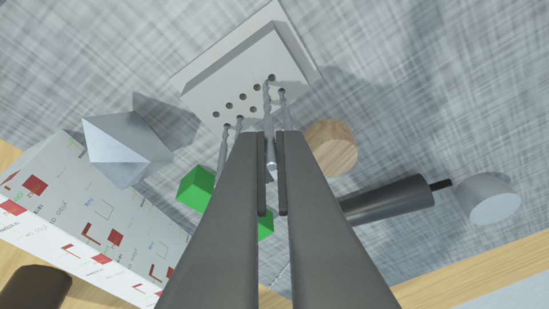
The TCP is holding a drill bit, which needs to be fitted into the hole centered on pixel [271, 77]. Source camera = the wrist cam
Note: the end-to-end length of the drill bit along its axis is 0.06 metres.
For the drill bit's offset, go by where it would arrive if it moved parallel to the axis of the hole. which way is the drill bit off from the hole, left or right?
left
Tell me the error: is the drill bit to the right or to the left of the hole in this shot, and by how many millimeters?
To the left, 3.0 millimeters
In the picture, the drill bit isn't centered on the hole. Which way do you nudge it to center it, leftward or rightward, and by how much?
Rightward, 3.0 mm
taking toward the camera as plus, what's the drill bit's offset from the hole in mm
-1.2 mm
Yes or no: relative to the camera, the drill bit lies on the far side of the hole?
Yes
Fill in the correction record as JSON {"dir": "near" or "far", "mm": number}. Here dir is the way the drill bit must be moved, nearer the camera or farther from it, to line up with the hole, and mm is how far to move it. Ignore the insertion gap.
{"dir": "near", "mm": 1.2}
